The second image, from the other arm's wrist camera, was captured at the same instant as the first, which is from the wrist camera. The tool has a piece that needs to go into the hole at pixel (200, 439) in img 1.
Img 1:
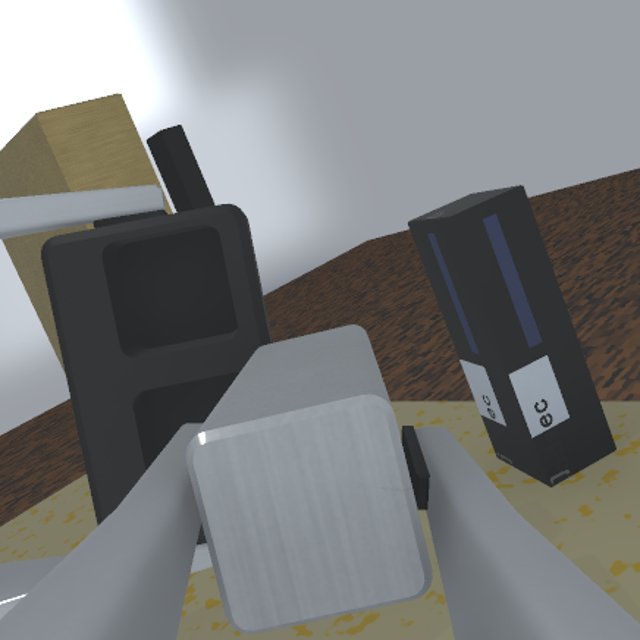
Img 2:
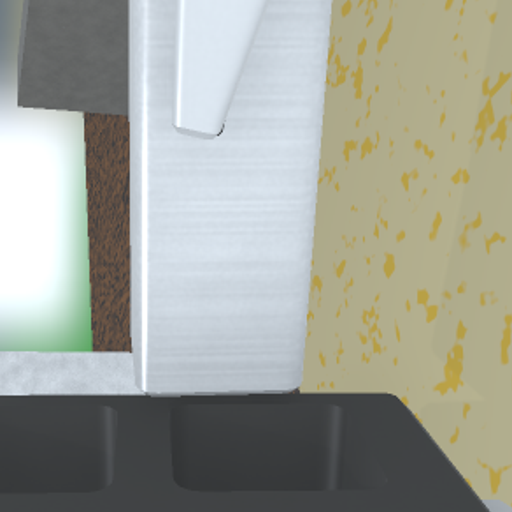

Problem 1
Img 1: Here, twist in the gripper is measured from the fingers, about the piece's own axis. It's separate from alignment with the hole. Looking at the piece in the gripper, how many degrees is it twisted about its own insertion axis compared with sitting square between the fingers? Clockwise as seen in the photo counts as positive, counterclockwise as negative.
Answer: -15°

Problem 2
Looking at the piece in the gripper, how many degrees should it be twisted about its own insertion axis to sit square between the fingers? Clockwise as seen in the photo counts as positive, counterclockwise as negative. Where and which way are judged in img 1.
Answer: 15°

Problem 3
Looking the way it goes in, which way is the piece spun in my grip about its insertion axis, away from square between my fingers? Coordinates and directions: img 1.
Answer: Counterclockwise

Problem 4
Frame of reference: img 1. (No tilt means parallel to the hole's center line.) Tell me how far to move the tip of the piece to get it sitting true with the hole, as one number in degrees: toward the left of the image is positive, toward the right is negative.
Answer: 5°

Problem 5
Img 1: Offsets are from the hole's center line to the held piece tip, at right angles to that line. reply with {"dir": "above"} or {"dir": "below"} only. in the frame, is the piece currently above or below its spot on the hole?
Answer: {"dir": "above"}

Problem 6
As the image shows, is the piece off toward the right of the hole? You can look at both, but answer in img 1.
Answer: Yes

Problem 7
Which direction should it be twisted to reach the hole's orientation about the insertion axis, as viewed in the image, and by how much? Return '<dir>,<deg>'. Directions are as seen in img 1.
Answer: clockwise,3

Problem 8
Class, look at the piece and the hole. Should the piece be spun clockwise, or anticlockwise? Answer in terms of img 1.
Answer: clockwise

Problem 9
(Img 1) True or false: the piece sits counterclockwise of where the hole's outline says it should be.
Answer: True.
